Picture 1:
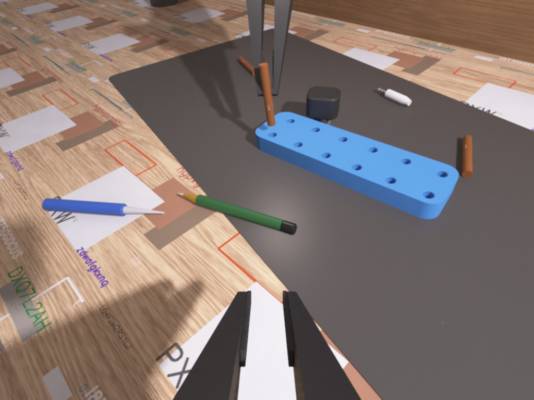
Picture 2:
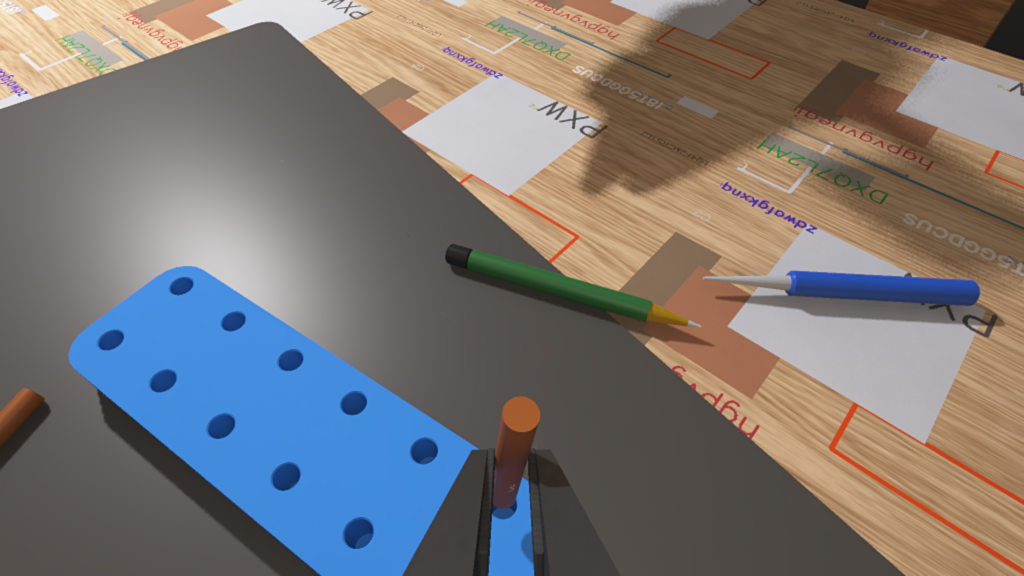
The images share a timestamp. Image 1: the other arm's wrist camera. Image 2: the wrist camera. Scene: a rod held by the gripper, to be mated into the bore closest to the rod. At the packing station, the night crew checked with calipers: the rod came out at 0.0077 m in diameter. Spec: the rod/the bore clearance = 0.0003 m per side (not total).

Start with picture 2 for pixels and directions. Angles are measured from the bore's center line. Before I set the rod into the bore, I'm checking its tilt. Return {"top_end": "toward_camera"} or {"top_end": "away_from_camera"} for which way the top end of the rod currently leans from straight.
{"top_end": "toward_camera"}
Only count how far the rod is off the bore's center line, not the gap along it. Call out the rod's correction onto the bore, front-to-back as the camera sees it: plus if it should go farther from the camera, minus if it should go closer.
+0.8 mm
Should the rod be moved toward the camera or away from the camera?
away from the camera
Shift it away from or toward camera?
Away
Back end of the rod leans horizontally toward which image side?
Right
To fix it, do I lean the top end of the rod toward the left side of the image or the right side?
Left side
